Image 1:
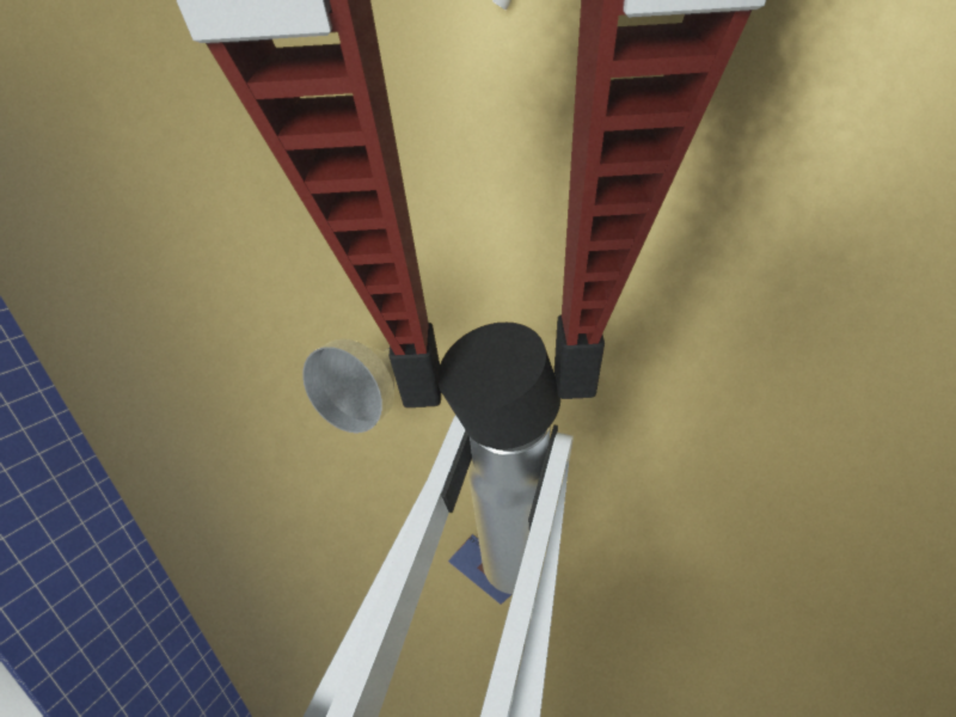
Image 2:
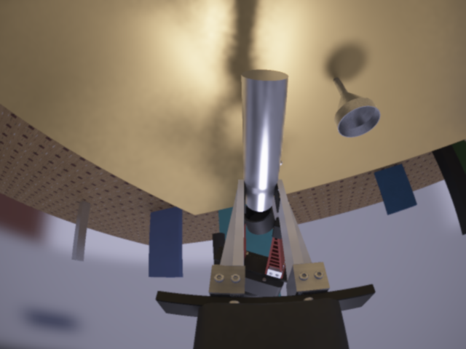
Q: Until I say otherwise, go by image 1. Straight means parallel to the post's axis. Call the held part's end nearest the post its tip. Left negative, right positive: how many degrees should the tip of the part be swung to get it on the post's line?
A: -15°
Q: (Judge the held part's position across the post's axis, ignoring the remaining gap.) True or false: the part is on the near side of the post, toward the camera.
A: True
